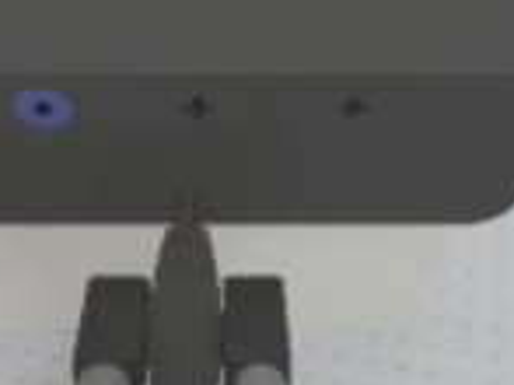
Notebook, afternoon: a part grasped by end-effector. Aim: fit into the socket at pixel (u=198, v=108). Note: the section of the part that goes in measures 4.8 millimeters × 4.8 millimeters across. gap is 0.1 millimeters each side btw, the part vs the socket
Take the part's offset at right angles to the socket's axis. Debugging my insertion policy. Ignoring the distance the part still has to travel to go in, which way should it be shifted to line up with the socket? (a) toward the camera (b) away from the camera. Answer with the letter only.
a
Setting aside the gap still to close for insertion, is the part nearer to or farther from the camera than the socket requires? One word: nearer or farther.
farther
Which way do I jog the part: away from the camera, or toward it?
toward
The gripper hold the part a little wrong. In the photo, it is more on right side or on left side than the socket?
Left side
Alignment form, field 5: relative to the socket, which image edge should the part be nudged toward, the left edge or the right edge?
Right edge
